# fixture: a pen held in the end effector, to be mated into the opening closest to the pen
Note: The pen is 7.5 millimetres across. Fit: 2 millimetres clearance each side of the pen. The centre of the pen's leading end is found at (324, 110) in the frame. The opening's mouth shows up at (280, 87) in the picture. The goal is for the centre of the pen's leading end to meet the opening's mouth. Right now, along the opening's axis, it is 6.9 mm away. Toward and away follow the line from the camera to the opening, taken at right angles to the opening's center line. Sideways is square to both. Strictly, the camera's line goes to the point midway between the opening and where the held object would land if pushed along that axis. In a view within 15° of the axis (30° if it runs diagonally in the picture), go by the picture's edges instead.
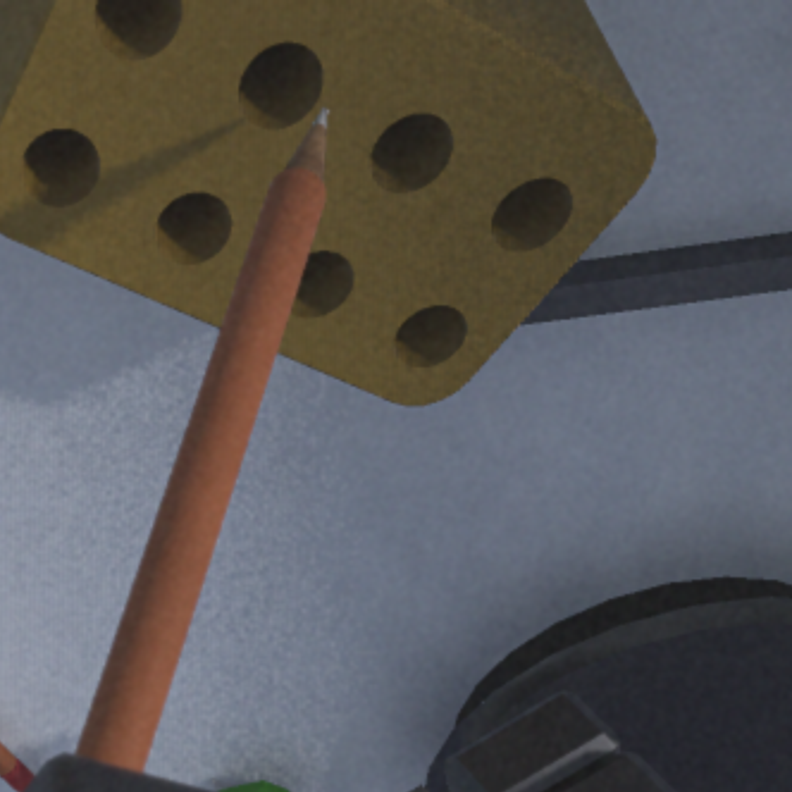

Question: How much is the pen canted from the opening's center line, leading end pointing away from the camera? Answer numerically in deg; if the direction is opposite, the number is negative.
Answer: -1

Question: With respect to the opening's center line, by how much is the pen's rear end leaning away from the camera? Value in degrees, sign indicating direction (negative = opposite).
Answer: 1

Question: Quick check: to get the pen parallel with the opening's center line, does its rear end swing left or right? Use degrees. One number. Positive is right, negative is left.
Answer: 21

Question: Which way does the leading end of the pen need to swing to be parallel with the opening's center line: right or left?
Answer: left

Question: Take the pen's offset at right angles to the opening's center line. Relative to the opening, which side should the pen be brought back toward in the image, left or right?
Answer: Left

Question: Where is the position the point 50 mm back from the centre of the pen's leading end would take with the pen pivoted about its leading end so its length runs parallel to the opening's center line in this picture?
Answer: (388, 341)

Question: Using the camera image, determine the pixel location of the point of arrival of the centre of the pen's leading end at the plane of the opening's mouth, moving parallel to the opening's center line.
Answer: (317, 84)
